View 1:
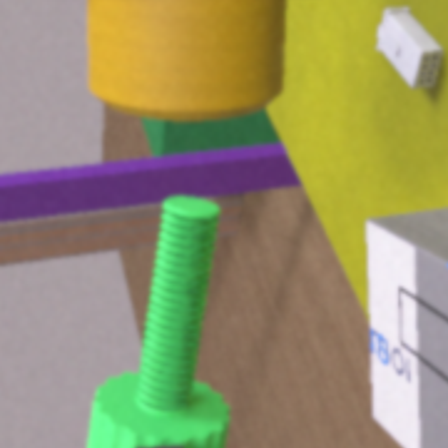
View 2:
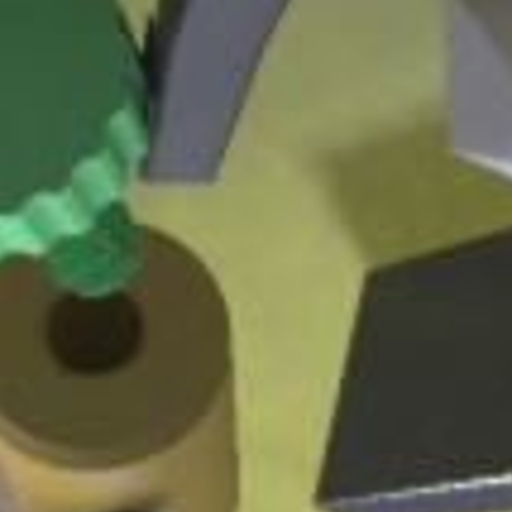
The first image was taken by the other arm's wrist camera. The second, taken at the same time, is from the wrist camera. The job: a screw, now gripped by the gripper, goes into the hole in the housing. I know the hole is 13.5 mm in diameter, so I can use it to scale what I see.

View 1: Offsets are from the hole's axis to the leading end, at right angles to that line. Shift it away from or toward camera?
Toward
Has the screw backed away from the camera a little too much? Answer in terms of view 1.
Yes
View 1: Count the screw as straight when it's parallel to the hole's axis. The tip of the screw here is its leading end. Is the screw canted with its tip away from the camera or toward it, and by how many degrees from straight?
Tip away from the camera, 6°
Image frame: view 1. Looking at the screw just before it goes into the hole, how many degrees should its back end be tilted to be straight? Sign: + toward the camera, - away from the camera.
-6°
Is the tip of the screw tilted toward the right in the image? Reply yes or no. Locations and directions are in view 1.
yes
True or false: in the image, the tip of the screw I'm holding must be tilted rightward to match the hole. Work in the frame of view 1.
False
